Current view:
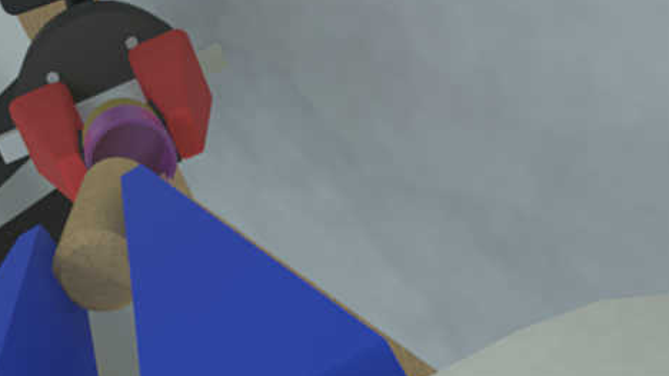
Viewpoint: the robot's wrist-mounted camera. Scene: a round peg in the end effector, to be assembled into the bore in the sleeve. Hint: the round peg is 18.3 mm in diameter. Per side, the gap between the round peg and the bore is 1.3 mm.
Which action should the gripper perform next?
Tilt the round peg's back end 12.2° right and 3.6° to the near side, pivoting on its tip. Shift the round peg 5 mm right and 2 mm to the near side. Then slide it straight in.
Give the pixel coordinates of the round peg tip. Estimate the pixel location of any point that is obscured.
(119, 189)
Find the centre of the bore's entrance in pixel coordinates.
(131, 162)
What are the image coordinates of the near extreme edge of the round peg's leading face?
(110, 163)
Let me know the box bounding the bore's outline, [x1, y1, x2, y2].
[91, 122, 172, 200]
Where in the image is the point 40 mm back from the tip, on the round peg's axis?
(98, 273)
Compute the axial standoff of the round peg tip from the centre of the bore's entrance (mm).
14 mm
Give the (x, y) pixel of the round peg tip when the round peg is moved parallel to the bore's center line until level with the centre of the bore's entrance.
(115, 174)
